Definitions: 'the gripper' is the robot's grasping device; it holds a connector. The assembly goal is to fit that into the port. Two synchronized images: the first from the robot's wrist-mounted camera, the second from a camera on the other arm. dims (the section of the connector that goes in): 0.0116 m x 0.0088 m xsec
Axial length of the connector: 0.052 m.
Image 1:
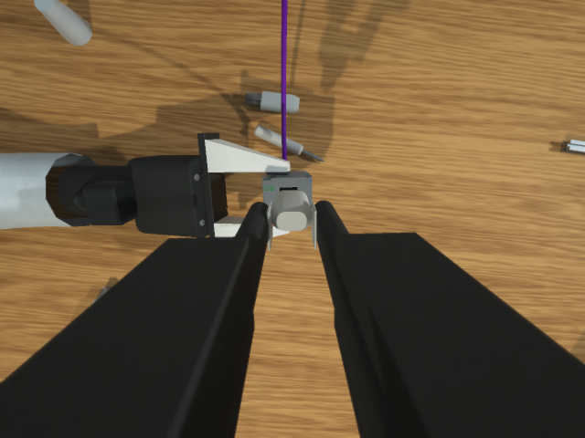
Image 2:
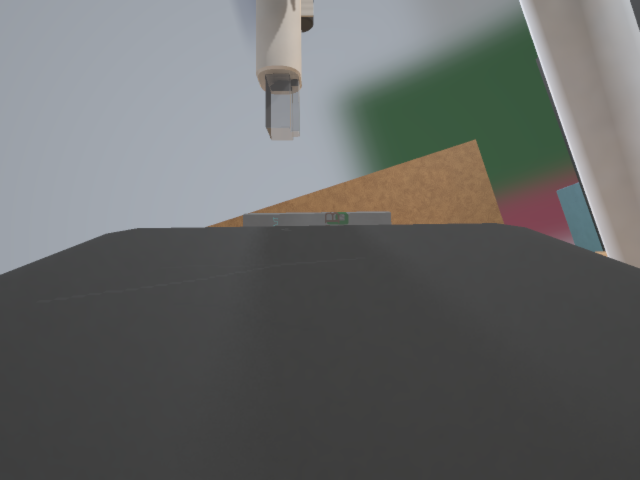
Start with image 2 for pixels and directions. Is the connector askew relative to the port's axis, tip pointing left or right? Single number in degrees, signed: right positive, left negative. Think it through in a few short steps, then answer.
Tip at (280, 134)
30 mm back along its center line: (279, 31)
If it were straight, that would be at (279, 34)
The difference has a component of 0.3 px left
At about 3.48 px/mm, that's 0.3 / 3.48 = 0.1 mm
Its rear end leans asin(0.1 / 30) = 0° that way
=> 0
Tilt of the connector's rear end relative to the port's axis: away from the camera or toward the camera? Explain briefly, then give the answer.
Tip at (280, 134)
30 mm back along its center line: (279, 31)
If it were straight, that would be at (279, 34)
The difference has a component of 3.5 px toward the camera
At about 2.12 px/mm, that's 3.5 / 2.12 = 1.7 mm
Its rear end leans asin(1.7 / 30) = 3° that way, so its tip points away from the camera
=> toward
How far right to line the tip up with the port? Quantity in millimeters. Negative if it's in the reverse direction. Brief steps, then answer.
Tip at (280, 134), port at (292, 224)
Gap along the axis ≈ 25.8 mm
Pushed straight in, it lands at (280, 224)
Its miss has a component of 12.0 px left
Scale that way ≈ 3.64 px/mm
Offset = 12.0 / 3.64 = 3.3 mm
=> 3.3
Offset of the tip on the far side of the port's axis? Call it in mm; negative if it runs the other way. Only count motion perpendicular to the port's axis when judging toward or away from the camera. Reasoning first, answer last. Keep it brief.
Tip at (280, 134), port at (292, 224)
Gap along the axis ≈ 25.8 mm
Pushed straight in, it lands at (280, 224)
Its miss has a component of 0.3 px away from the camera
Scale that way ≈ 0.57 px/mm
Offset = 0.3 / 0.57 = 0.5 mm
=> 0.5
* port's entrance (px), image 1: (288, 192)
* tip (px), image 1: (291, 195)
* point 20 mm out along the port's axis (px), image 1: (290, 199)
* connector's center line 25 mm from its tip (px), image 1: (291, 205)
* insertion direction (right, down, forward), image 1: [-0.06, -0.28, 0.96]
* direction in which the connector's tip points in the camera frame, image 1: [-0.01, -0.29, 0.96]
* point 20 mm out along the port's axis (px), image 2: (292, 153)
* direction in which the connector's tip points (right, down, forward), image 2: [0.01, 1.00, -0.05]
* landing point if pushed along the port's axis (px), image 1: (288, 187)
